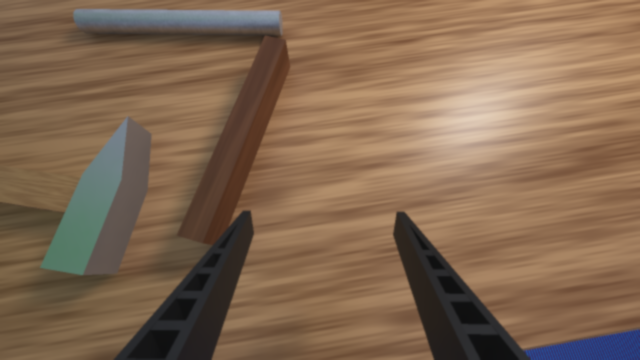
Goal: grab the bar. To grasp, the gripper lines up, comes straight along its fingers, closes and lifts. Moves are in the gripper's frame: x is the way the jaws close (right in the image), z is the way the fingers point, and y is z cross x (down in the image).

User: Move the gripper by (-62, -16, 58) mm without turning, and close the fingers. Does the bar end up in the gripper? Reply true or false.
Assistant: false

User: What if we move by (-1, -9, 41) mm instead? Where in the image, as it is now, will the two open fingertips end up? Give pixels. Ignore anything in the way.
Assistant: (265, 170) and (379, 171)

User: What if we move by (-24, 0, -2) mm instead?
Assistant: (202, 224) and (345, 225)

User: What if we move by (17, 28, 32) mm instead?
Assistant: (296, 227) and (404, 228)

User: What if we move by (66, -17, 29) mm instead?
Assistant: (379, 168) and (505, 168)
